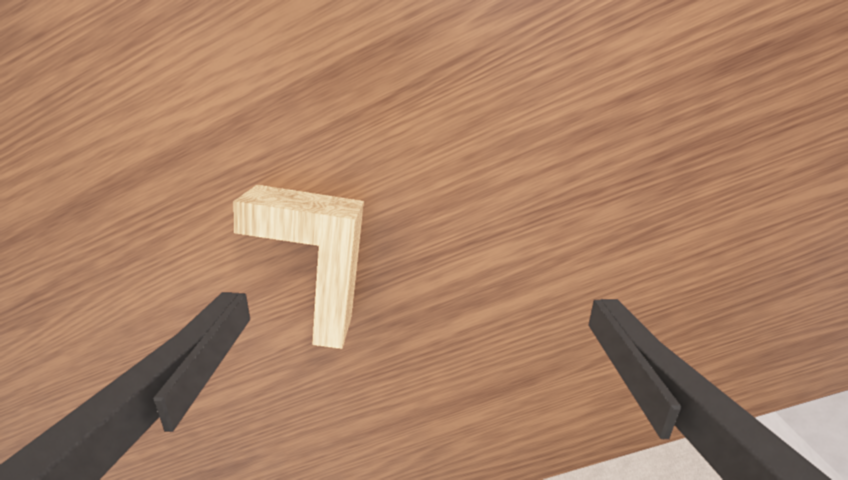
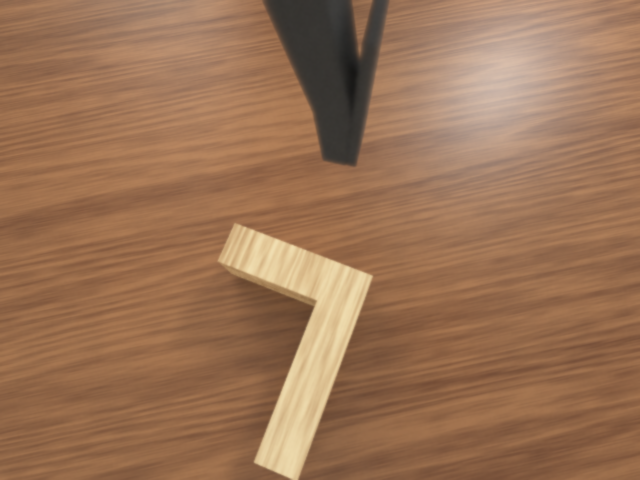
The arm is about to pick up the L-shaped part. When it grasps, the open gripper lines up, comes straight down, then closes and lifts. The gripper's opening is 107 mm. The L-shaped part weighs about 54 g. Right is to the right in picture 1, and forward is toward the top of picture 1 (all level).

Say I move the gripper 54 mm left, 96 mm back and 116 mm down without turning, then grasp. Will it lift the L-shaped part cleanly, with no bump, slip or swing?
Yes.

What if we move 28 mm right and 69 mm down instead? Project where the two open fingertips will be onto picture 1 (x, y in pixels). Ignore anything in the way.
(366, 226) and (594, 231)

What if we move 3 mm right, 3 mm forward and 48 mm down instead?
(299, 237) and (554, 241)

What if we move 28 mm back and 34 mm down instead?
(293, 319) and (548, 323)

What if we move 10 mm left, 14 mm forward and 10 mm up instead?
(190, 281) and (575, 288)
